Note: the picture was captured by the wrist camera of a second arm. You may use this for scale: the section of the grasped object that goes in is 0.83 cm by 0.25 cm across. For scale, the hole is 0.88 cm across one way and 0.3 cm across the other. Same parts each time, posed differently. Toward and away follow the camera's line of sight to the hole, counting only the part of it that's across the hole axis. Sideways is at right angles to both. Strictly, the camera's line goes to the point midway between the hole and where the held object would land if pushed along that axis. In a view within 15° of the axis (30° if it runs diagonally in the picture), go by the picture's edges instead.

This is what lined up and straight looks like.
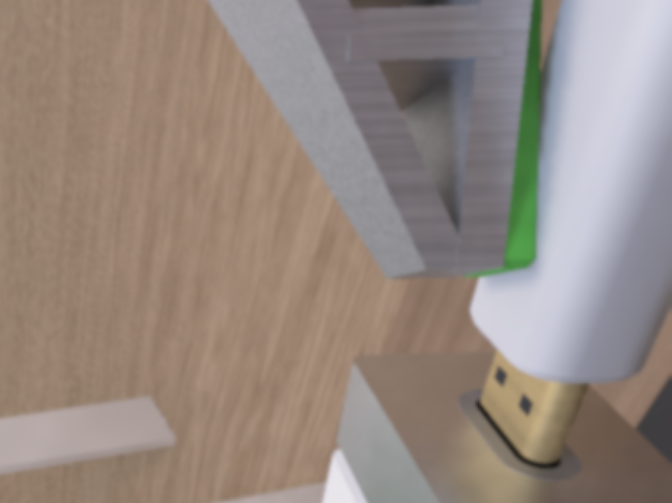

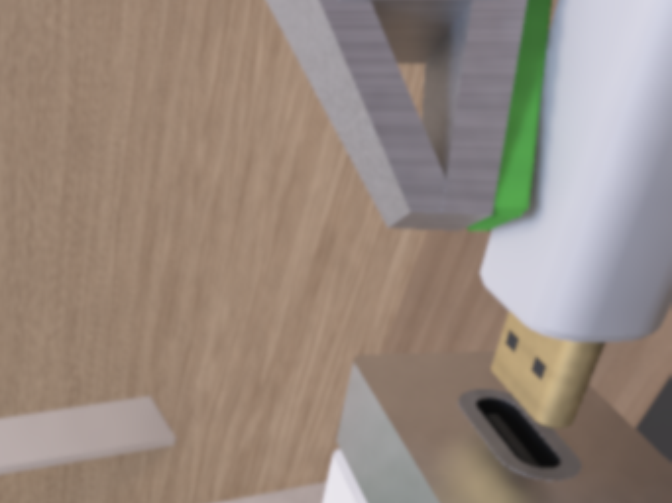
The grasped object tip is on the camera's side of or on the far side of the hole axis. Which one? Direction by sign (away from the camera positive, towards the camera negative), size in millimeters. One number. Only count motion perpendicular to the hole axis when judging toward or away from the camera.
0.0

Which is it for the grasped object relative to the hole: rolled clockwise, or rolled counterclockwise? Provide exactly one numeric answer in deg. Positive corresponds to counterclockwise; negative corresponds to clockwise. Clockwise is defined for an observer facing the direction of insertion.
0

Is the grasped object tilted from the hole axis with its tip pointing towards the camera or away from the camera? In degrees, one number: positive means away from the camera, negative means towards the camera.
0
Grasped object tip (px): (529, 396)
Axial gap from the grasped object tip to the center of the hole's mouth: 3.0 mm

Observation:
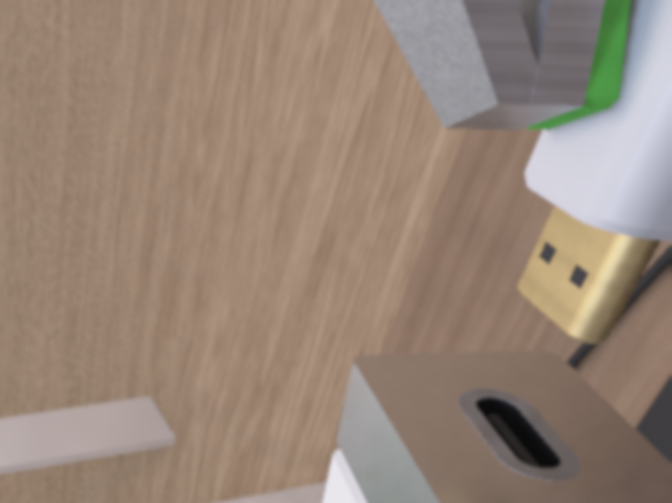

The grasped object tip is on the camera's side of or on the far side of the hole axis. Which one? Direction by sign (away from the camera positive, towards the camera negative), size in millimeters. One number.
0.1

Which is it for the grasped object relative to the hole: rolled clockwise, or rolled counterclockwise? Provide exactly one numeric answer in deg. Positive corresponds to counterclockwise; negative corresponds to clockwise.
0

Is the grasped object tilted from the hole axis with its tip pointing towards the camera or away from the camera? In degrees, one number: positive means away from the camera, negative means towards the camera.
-5
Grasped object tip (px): (558, 314)
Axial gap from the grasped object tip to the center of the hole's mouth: 9.1 mm

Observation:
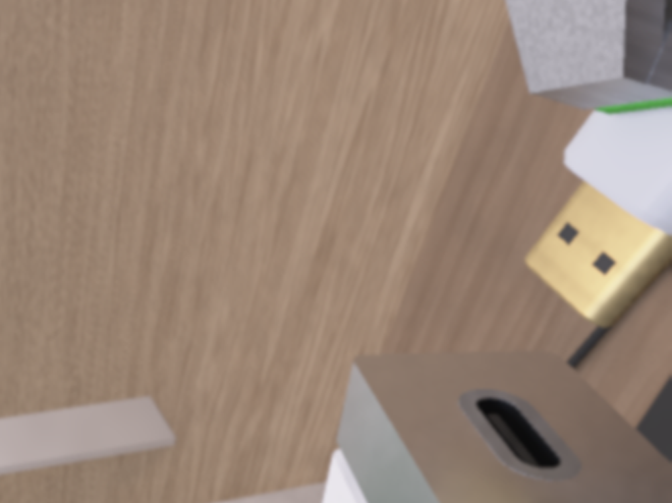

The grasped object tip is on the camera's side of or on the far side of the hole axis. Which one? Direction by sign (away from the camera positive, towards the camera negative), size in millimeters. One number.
4.8

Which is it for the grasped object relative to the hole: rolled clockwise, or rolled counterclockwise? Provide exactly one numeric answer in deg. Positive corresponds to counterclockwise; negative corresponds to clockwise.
12
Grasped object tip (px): (565, 292)
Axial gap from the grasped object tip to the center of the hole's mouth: 8.7 mm

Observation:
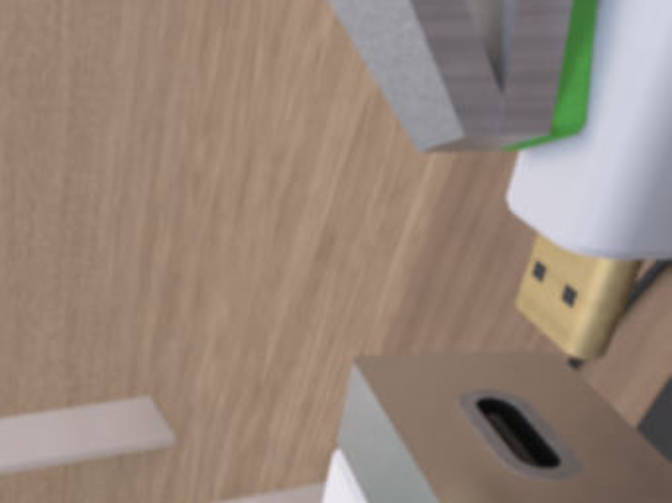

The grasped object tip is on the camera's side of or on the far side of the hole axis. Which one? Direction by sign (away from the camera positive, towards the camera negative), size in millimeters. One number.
0.0

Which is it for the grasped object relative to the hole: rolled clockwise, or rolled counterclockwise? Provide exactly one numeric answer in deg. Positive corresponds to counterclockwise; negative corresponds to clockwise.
0

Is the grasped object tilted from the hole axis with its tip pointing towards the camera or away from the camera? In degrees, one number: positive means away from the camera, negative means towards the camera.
0
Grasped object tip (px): (556, 330)
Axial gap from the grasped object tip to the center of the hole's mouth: 8.1 mm

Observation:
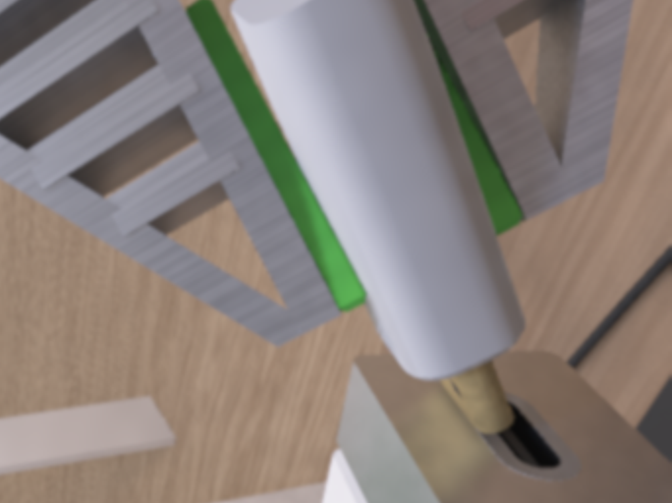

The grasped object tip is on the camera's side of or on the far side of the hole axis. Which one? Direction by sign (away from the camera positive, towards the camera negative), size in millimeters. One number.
1.6

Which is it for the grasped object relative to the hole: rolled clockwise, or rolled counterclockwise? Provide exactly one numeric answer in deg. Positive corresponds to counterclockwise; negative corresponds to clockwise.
0
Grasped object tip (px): (476, 400)
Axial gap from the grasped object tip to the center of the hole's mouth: 0.7 mm

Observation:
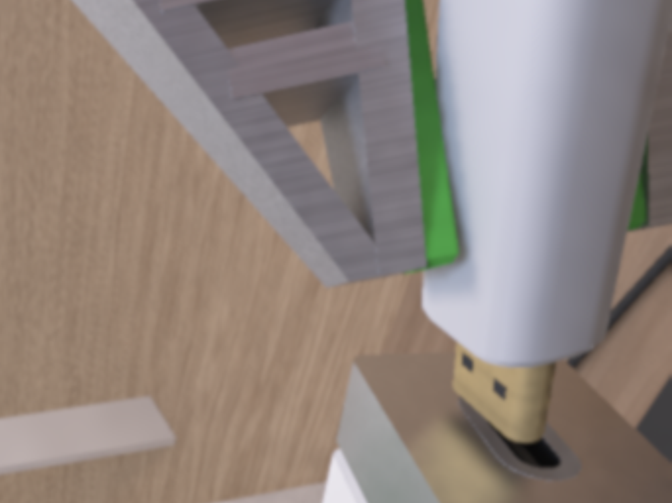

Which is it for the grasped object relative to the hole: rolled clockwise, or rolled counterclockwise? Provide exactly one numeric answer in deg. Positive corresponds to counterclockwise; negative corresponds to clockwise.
9

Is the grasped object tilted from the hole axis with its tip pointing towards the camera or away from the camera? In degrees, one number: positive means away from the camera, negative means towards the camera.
6
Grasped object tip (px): (496, 410)
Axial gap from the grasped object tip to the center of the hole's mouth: 1.5 mm

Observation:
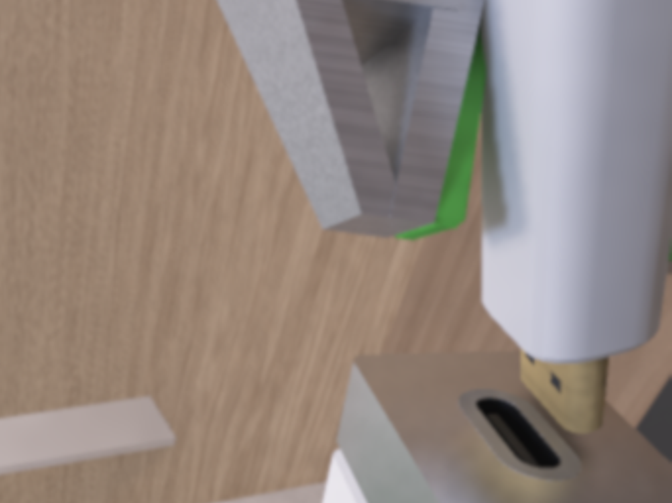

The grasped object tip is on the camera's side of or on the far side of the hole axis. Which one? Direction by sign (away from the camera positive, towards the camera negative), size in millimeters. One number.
4.0

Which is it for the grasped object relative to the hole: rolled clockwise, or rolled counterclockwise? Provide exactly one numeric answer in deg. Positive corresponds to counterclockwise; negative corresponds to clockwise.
0

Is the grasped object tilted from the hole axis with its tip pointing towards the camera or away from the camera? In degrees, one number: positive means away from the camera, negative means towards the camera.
10
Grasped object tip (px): (559, 401)
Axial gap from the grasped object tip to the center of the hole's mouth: 1.0 mm
